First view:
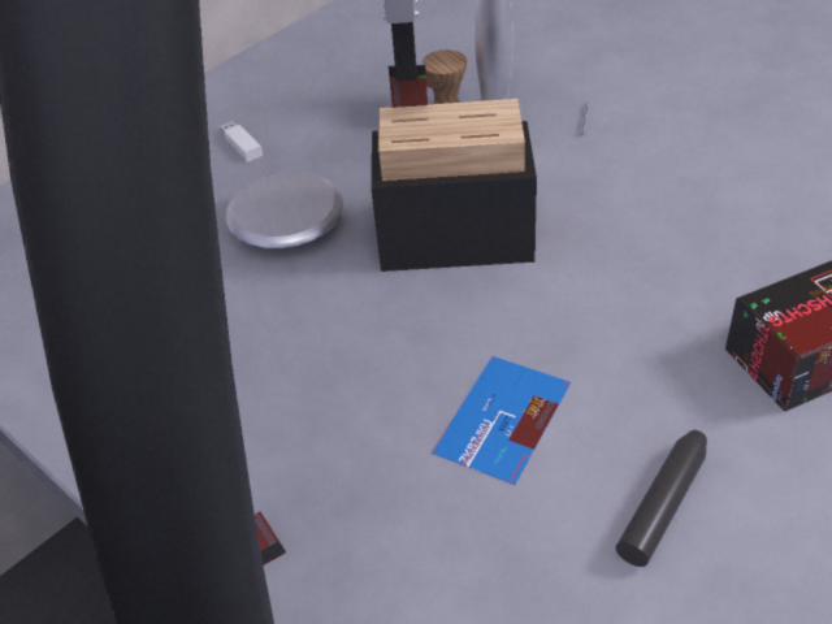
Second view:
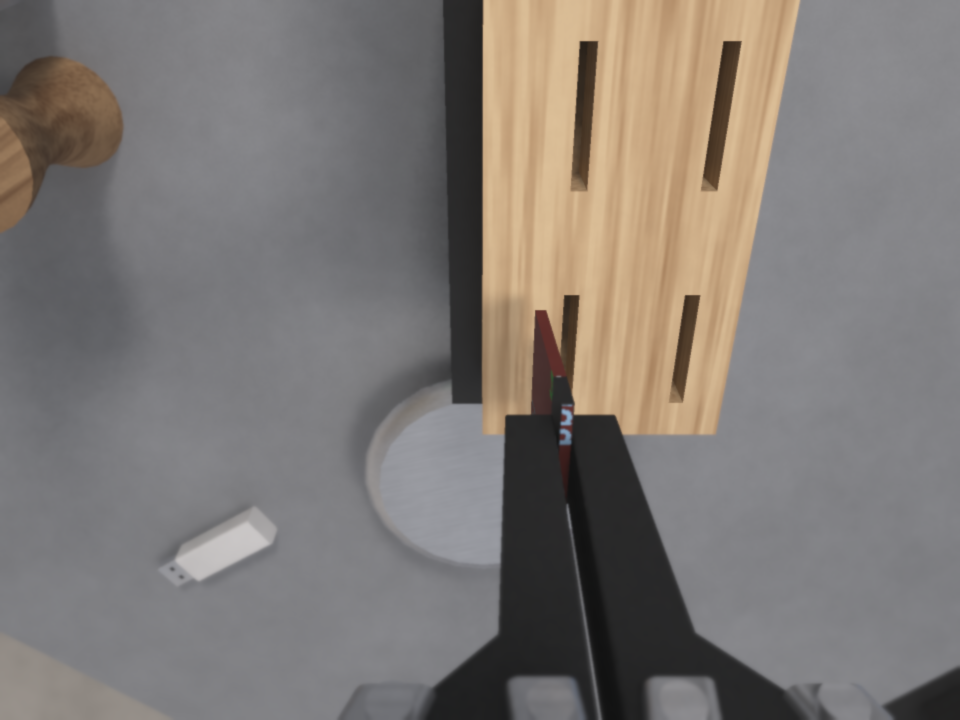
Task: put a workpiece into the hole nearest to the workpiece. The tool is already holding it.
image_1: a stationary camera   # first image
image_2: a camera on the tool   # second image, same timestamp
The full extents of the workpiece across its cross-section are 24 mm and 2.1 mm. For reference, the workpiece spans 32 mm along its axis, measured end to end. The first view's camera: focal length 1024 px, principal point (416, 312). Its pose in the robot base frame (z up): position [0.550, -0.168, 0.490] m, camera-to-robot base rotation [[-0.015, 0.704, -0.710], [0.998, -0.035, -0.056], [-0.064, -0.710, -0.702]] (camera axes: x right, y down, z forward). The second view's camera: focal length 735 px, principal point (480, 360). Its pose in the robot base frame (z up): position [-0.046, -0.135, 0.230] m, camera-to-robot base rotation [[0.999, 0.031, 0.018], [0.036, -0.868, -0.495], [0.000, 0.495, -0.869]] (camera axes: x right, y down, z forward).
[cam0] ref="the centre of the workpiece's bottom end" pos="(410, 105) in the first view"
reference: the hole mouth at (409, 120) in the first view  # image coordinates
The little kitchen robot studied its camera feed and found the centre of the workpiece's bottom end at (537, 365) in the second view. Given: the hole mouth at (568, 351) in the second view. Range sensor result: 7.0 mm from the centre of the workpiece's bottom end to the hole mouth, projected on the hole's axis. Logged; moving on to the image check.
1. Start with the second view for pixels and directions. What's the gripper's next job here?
Tilt the workpiece's back end 3 degrees to the left, pivoting on its leading end. Move the workpiece 6.3 mm to the right and 1.9 mm further from the camera. Then slide it straight in.
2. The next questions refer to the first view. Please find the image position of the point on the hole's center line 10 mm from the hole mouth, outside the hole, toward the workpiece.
(408, 107)
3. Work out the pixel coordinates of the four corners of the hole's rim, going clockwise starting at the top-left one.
(391, 120), (428, 117), (428, 120), (391, 122)
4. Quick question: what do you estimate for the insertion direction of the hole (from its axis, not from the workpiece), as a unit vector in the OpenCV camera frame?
[0.06, 0.71, 0.70]
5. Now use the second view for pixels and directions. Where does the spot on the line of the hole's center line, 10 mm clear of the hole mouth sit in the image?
(573, 376)
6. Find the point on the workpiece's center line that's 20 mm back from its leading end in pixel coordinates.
(552, 424)
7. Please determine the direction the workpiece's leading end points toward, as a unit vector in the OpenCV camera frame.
[-0.06, -0.49, 0.87]
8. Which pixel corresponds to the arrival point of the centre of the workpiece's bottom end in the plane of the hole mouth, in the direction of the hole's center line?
(535, 348)
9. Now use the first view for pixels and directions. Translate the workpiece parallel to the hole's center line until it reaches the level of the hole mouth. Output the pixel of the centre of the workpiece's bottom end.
(410, 114)
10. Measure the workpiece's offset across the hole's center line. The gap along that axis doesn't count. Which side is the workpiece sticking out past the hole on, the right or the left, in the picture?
right
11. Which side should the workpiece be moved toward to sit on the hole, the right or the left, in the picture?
left
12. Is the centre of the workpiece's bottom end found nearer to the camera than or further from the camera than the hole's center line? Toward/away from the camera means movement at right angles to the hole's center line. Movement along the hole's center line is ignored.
further
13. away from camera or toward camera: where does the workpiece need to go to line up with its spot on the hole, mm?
toward camera, 6.5 mm
